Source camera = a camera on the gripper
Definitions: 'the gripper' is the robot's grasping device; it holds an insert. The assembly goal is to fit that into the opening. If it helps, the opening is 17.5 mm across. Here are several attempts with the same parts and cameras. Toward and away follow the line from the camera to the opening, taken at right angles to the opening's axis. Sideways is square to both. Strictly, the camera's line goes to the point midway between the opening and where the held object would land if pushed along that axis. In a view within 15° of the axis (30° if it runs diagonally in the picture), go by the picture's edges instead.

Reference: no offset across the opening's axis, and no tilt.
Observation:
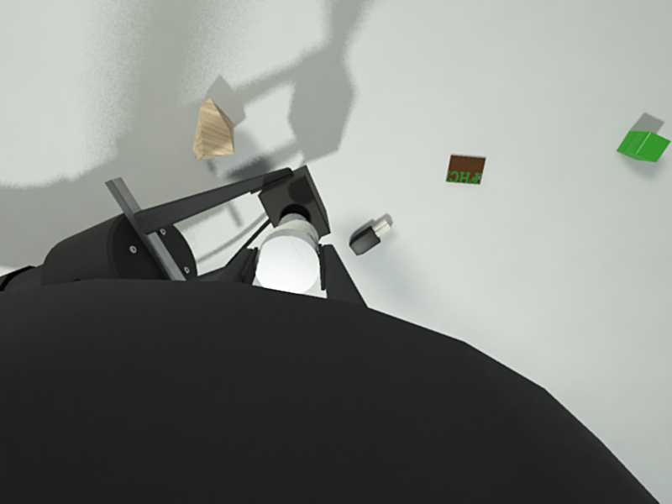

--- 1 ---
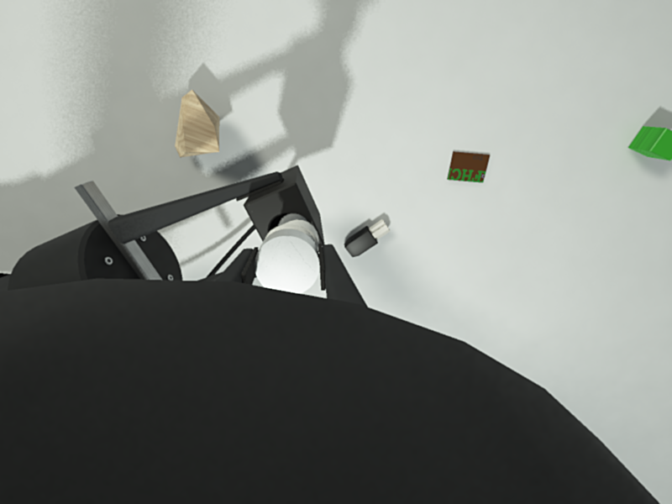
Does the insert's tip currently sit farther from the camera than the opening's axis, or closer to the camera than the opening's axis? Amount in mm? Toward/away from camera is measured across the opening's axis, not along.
2.2 mm closer
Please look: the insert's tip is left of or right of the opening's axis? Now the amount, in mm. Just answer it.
4.2 mm right
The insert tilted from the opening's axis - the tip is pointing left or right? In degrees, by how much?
1° right
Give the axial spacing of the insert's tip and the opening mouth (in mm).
1.6

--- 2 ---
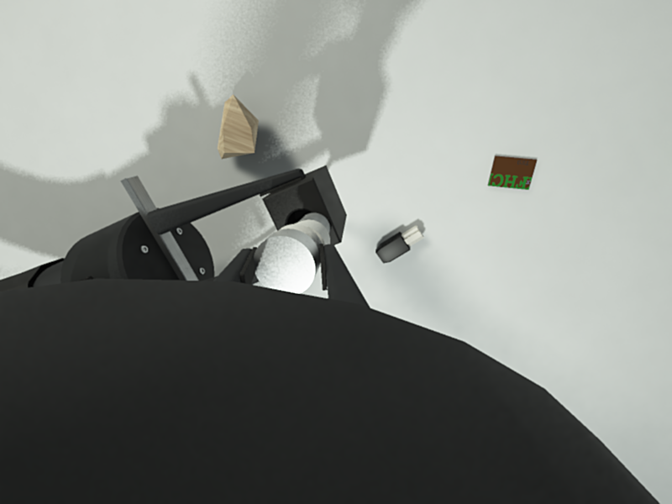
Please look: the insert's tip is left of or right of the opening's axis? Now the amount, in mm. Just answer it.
6.4 mm right
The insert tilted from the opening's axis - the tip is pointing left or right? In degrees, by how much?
4° right
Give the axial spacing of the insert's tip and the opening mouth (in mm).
2.3

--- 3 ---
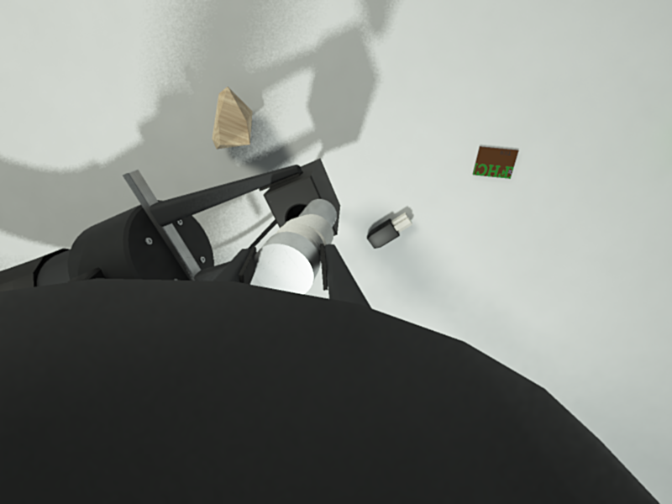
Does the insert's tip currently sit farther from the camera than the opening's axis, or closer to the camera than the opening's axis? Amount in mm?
13.4 mm closer
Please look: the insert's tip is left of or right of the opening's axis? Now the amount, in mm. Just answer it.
9.4 mm right
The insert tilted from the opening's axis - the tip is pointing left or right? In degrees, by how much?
8° right
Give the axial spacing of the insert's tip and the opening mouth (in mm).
17.9

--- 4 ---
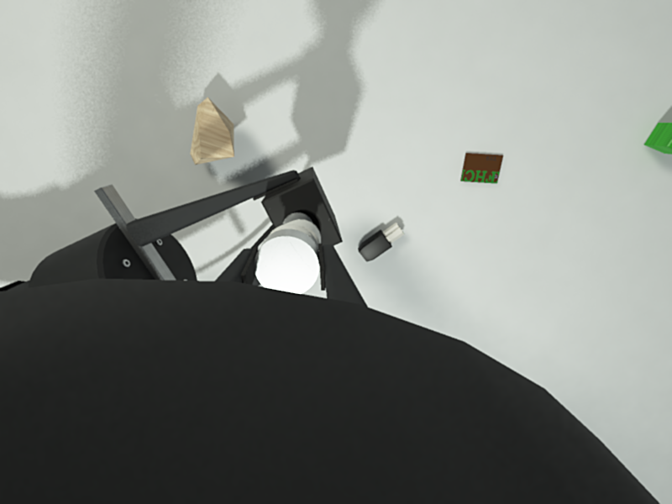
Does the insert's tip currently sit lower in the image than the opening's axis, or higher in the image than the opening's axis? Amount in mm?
0.0 mm
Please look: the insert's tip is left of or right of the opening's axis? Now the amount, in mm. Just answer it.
2.8 mm left
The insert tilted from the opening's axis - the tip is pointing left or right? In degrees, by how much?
3° right
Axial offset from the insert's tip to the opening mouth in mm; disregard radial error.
Can't tell exactly when looking along the axis: roughly 0 to 9 mm. A look from the side would settle it.

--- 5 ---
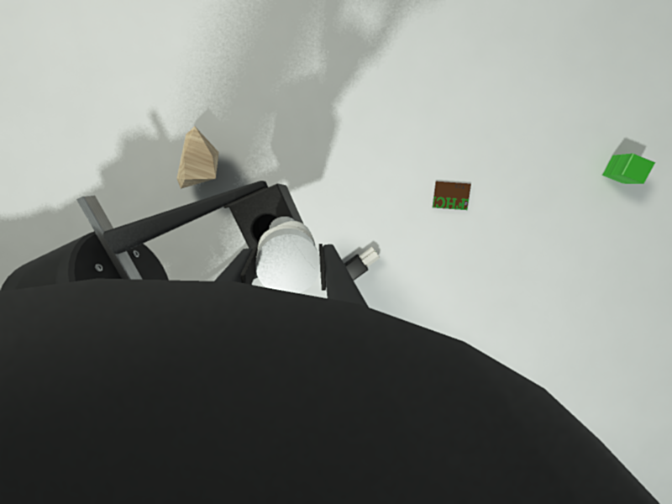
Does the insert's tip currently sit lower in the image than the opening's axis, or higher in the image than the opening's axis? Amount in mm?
0.3 mm higher
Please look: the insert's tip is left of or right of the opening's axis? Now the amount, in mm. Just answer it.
10.3 mm right
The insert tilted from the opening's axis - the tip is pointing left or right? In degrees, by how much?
6° left
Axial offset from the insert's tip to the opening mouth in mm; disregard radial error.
Can't tell exactly when looking along the axis: roughly 0 to 20 mm. A look from the side would settle it.

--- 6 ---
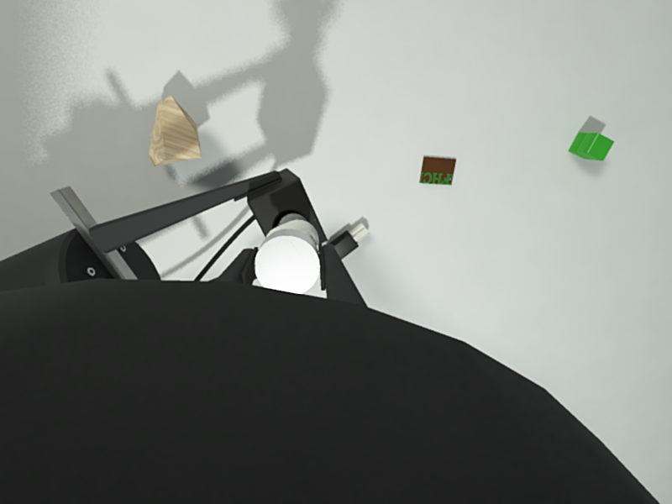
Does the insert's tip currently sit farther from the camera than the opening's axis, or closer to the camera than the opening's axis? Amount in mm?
1.0 mm farther
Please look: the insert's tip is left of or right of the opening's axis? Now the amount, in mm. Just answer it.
1.5 mm right
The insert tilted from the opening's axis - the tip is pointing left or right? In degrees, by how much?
9° right
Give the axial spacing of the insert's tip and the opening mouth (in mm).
2.6

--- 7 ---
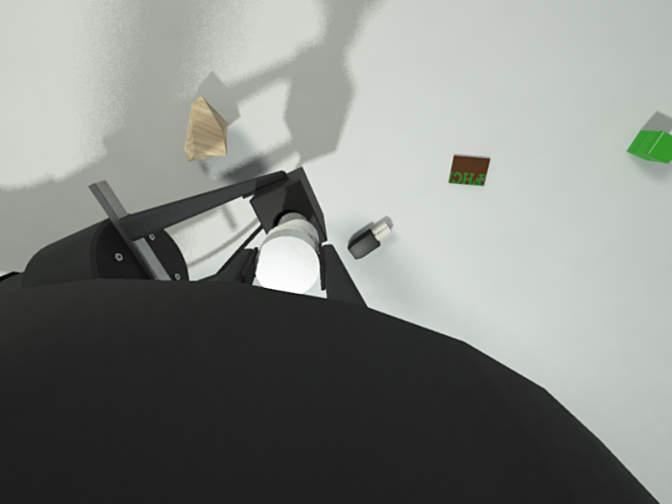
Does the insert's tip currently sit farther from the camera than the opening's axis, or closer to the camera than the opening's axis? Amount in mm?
1.8 mm closer
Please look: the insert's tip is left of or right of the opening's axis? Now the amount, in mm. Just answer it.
2.2 mm right
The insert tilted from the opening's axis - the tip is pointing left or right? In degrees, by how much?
0°
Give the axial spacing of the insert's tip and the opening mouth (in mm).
8.1
